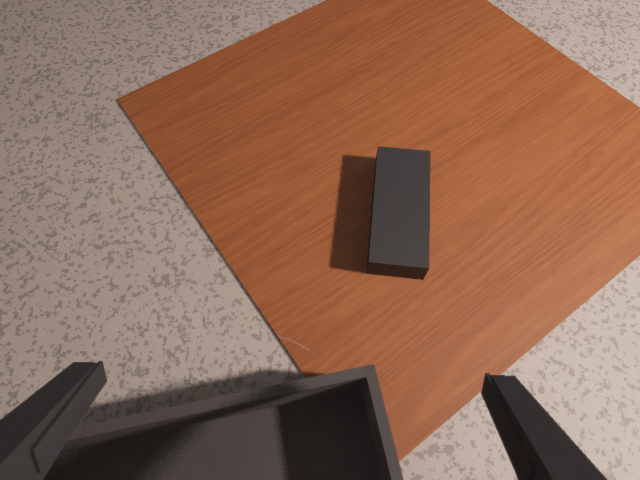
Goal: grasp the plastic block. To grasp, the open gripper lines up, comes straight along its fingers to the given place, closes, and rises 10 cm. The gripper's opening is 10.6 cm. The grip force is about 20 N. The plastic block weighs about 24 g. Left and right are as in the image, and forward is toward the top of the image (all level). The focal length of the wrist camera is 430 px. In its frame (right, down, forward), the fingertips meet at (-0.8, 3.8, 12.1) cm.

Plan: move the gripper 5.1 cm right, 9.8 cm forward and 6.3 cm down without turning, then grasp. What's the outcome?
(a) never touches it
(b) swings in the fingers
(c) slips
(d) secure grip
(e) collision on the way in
d

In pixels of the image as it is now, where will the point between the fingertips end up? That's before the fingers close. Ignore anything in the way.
(406, 200)

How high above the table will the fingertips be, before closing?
0.9 cm
